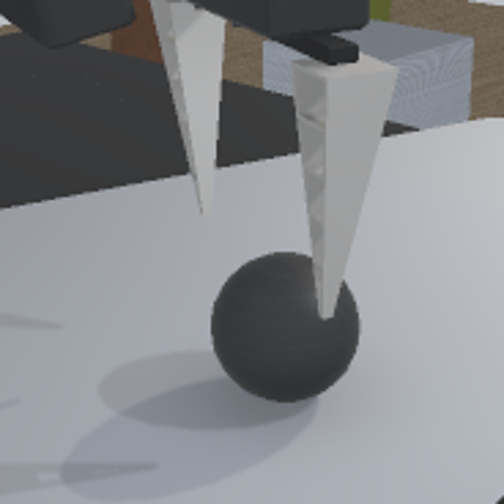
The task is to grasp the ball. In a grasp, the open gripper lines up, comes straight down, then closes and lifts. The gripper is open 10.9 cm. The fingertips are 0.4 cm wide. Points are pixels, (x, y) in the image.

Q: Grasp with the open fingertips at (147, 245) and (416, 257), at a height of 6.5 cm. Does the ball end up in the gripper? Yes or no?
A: No
